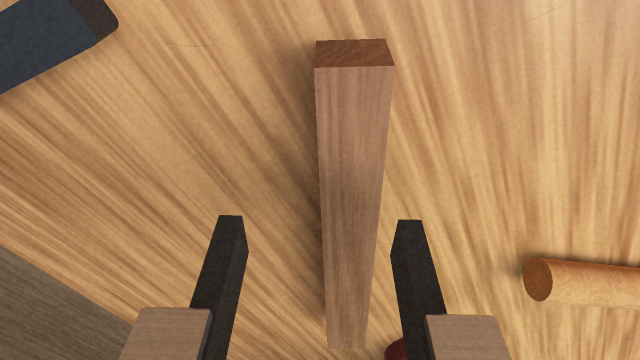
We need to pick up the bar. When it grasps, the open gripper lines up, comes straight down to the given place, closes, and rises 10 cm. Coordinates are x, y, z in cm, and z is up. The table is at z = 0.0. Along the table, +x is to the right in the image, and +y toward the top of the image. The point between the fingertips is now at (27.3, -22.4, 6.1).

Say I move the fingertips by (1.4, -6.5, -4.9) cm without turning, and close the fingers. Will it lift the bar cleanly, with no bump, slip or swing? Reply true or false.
true

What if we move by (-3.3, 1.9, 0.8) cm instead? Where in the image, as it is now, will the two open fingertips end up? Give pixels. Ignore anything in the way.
(134, 211) and (303, 215)

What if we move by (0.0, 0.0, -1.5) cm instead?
(253, 202) and (387, 205)

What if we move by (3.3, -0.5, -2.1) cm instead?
(334, 202) and (461, 205)

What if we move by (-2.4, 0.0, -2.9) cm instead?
(203, 180) and (328, 183)

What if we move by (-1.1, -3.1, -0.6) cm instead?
(233, 266) and (355, 269)

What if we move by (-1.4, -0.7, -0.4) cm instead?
(215, 233) and (353, 236)

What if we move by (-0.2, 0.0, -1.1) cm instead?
(247, 209) and (384, 212)
